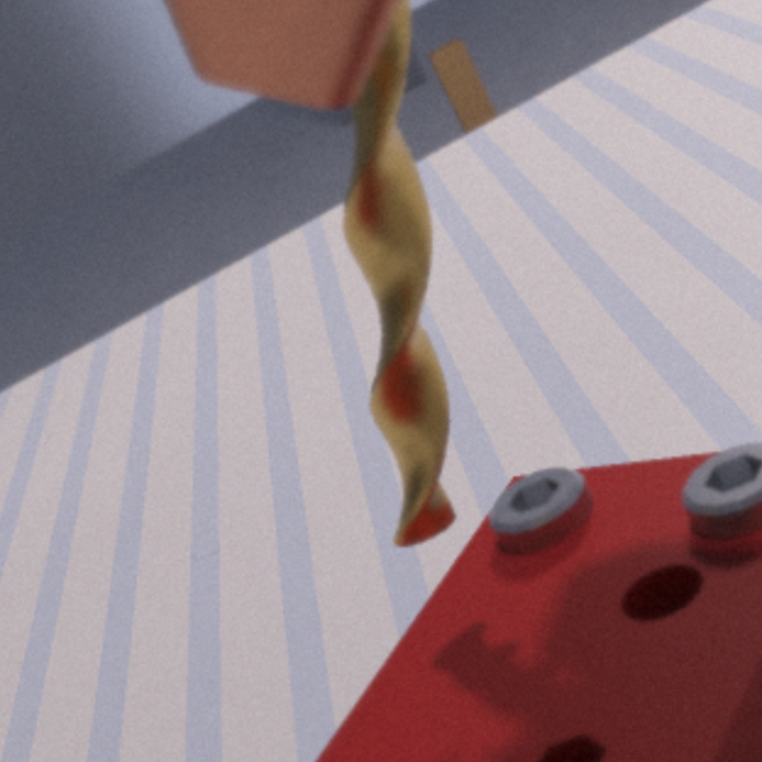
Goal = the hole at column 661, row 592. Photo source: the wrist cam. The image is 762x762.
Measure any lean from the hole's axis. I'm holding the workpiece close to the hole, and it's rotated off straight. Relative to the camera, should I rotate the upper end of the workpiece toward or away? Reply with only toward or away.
away
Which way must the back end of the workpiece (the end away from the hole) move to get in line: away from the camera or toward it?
Away from the camera
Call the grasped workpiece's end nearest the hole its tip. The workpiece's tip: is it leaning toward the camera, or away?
away
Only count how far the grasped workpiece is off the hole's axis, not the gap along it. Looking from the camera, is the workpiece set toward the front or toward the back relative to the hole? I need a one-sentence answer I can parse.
It is set toward the back.
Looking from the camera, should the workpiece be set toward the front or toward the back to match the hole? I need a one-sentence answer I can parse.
It should be set toward the front.
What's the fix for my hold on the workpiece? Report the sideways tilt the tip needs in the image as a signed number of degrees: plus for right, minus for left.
18.1°
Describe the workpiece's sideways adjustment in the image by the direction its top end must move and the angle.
Left, 18.1°
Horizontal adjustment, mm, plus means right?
10 mm
